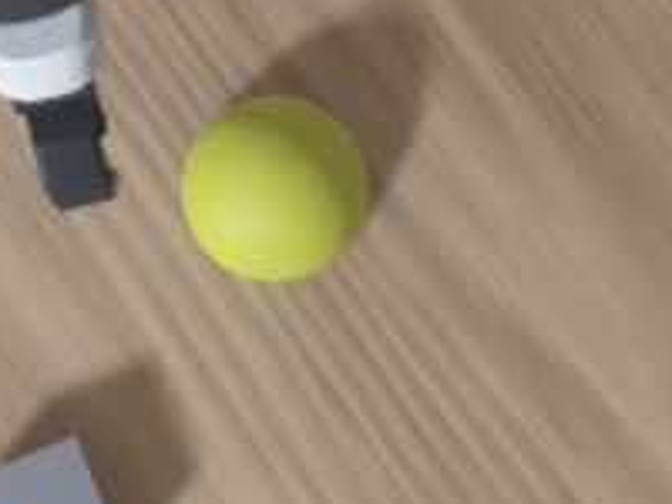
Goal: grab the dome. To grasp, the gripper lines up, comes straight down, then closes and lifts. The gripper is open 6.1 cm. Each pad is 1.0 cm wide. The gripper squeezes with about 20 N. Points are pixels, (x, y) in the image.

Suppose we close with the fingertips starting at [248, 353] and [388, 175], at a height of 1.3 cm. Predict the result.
A finger catches its edge, and pushes it aside.
